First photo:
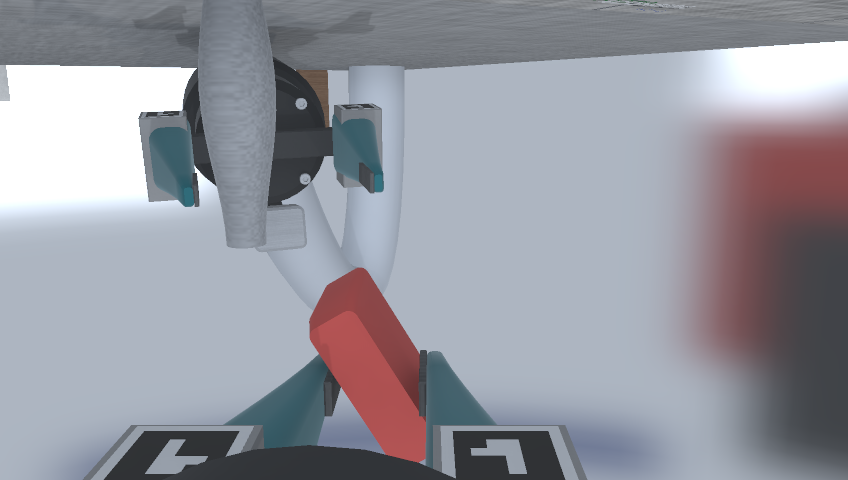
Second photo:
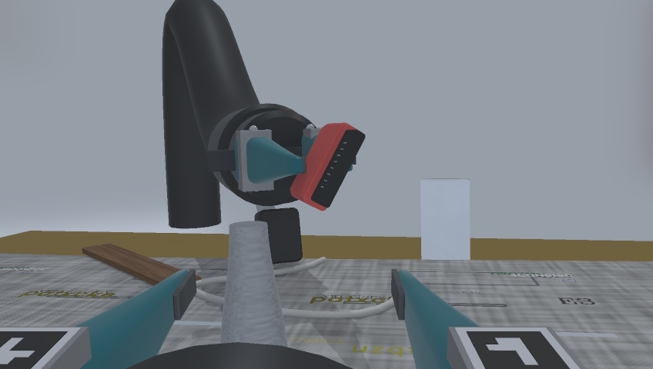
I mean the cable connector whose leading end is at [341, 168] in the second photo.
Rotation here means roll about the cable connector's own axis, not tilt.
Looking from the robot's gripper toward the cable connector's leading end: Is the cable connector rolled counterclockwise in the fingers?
Yes

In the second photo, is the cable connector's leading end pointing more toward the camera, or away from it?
Toward

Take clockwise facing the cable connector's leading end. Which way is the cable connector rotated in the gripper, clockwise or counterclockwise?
Clockwise
